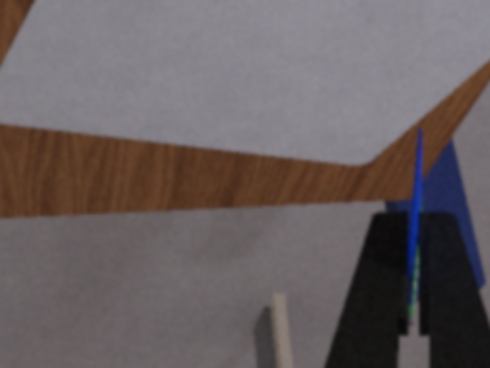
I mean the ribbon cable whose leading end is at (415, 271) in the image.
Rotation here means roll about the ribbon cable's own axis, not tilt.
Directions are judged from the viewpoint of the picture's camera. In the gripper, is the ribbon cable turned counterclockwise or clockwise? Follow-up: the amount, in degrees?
clockwise, 5°
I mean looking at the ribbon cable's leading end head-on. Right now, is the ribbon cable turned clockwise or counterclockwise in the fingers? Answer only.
counterclockwise
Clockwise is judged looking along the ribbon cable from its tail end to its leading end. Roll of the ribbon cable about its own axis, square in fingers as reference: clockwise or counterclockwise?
clockwise
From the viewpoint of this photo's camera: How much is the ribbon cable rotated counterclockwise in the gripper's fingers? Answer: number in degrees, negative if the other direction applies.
-5
